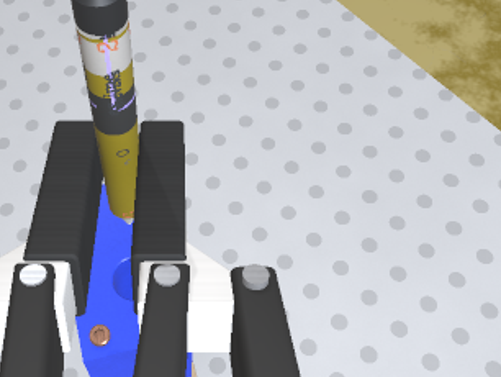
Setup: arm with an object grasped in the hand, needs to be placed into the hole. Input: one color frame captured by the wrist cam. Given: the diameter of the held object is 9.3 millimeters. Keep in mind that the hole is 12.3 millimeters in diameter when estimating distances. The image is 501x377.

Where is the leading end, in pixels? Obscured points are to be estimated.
[129, 223]
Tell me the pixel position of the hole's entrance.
[134, 278]
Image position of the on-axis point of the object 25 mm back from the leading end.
[123, 176]
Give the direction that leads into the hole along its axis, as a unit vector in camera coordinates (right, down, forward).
[0.01, 0.52, 0.85]
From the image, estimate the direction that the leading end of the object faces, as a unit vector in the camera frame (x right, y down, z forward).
[0.00, 0.52, 0.85]
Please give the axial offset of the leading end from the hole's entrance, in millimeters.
8.0
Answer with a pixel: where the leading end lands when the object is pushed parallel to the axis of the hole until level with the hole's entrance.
[131, 235]
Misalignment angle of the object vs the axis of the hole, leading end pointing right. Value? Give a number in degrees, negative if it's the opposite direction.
0
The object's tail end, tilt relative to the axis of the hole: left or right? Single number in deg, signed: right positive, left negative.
0
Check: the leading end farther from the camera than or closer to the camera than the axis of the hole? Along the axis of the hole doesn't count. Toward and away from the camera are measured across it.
Farther
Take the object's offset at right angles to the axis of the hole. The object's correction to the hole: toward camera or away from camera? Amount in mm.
Toward camera, 12.9 mm.
